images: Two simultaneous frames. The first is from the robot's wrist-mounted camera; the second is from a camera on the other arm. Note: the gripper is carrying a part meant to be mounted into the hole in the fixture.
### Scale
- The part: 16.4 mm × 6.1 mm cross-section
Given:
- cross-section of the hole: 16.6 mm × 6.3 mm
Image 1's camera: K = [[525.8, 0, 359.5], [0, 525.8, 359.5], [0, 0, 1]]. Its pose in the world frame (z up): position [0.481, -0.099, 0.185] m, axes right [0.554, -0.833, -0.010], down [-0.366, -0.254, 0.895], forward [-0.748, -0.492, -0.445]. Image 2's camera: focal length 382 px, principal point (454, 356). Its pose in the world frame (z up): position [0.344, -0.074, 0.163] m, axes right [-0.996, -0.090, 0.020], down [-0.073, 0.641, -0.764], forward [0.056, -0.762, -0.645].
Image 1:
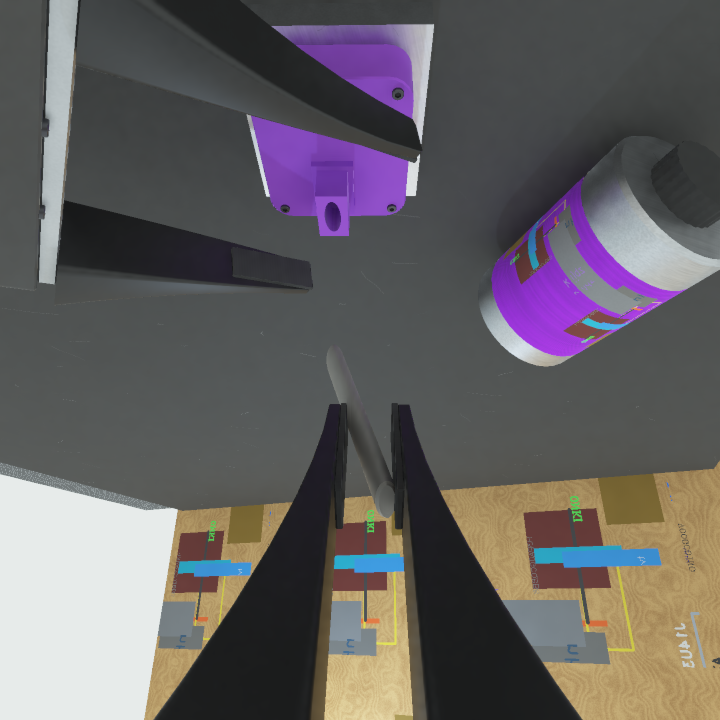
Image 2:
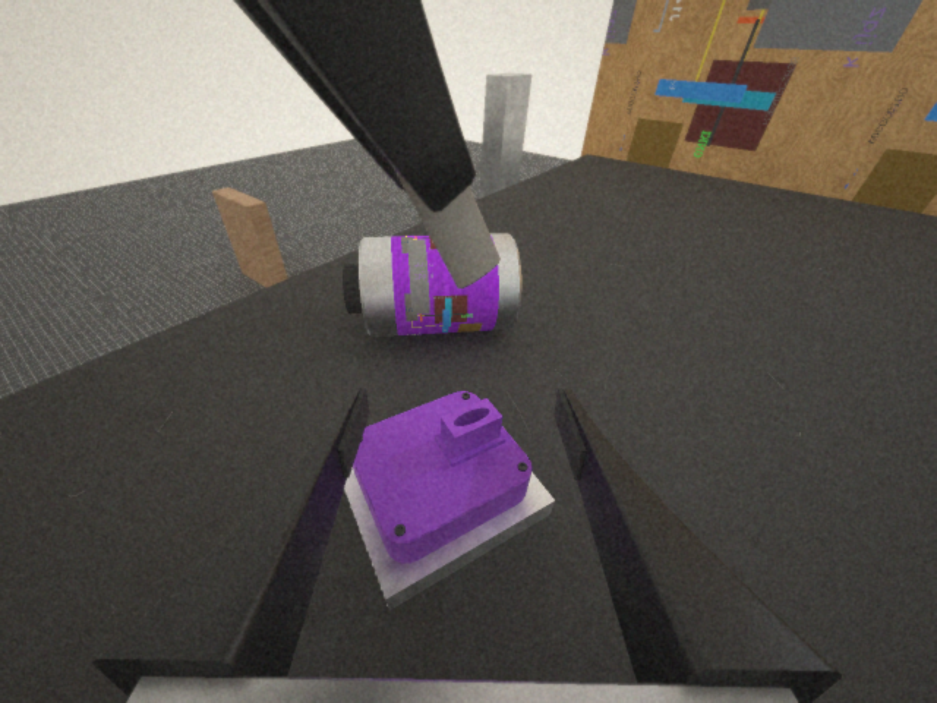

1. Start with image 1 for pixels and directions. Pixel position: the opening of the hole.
(332, 217)
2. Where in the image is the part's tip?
(335, 361)
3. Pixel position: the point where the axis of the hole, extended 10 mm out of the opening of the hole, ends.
(331, 237)
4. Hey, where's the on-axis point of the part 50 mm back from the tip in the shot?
(379, 480)
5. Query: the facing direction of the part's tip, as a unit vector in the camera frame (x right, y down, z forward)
[-0.27, -0.63, 0.73]
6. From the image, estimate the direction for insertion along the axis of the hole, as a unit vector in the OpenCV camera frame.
[0.01, -0.90, 0.44]
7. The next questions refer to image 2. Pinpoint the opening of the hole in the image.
(471, 416)
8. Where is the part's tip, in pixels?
(480, 275)
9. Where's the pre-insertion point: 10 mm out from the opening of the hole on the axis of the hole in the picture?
(473, 399)
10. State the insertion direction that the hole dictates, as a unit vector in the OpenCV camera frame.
[-0.02, 0.76, 0.64]
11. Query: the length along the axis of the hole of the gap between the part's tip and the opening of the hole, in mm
61.7 mm
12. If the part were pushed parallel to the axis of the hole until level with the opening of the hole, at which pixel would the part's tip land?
(470, 411)
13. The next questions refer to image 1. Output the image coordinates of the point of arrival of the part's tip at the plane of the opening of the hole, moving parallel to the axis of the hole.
(340, 219)
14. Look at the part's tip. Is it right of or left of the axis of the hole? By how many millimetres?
Right, 2.8 mm
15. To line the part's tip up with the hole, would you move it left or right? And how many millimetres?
Left, 2.8 mm
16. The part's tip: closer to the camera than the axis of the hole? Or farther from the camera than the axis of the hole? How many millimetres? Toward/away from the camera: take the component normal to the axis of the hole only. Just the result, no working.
Farther, 0.8 mm
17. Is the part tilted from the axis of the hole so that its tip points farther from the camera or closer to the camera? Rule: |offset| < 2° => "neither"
Farther
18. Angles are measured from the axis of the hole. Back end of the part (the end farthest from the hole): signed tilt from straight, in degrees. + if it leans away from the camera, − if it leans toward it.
-24°
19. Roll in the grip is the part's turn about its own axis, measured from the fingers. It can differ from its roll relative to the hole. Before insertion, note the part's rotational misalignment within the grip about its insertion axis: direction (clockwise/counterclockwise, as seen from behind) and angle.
Counterclockwise, 3°
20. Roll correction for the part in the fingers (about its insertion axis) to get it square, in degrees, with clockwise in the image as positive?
3°
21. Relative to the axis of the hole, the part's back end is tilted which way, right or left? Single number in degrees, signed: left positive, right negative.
-15
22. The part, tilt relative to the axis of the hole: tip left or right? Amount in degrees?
Left, 15°
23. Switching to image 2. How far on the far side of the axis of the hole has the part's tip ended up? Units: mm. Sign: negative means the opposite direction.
2.9
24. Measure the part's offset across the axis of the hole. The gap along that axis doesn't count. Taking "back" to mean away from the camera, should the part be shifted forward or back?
forward
